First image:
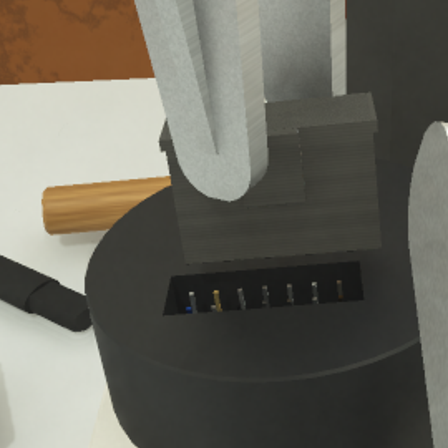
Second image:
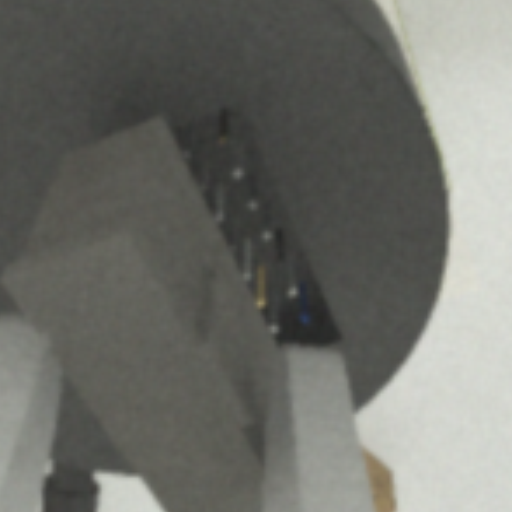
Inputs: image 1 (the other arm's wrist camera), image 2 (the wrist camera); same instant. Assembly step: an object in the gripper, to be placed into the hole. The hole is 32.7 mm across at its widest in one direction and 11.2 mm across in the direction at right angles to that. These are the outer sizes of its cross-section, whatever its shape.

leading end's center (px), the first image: [282, 240]
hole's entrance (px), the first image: [263, 287]
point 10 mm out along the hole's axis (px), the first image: [255, 236]
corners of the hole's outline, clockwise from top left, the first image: [171, 276], [359, 260], [364, 300], [162, 315]
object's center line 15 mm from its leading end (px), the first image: [273, 161]
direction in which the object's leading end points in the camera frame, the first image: [0.13, 0.91, 0.39]
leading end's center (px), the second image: [183, 264]
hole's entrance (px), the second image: [249, 249]
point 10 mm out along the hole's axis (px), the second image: [248, 300]
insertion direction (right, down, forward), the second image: [0.05, -0.63, 0.78]
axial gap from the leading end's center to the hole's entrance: 5 mm
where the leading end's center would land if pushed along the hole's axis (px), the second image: [186, 240]
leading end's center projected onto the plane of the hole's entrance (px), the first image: [286, 264]

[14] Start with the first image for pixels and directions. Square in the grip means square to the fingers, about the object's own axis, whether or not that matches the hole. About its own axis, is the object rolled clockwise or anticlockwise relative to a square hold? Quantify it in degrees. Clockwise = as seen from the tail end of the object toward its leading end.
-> 31.1° anticlockwise

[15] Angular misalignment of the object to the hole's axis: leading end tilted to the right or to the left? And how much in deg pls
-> 0.4° left

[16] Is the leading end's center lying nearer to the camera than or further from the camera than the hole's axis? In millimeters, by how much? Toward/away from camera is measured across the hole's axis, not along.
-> 6 mm further

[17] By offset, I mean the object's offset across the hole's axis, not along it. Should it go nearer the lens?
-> Yes

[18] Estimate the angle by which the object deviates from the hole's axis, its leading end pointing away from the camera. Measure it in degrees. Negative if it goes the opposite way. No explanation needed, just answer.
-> -1.1

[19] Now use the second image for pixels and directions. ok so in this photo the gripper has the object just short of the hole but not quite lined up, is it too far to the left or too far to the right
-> too far to the left
